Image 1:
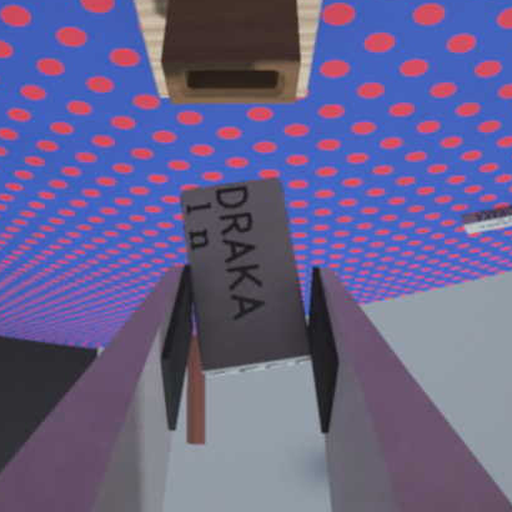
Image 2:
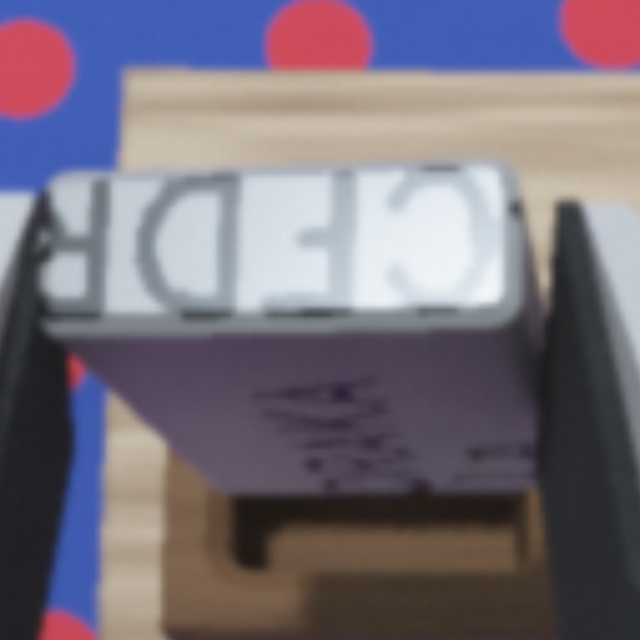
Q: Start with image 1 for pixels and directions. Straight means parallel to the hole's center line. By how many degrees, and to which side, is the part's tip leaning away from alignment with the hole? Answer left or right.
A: 8 degrees, left
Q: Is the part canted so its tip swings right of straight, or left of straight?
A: Left
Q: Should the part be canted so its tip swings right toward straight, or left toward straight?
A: Right
